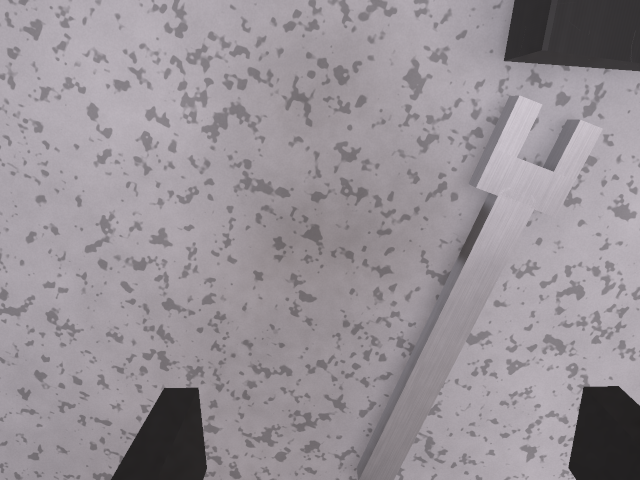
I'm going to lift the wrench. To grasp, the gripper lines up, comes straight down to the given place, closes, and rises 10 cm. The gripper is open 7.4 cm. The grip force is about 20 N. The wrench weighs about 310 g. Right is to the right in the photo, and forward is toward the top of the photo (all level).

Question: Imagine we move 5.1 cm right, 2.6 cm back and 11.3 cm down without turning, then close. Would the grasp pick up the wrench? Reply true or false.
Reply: true
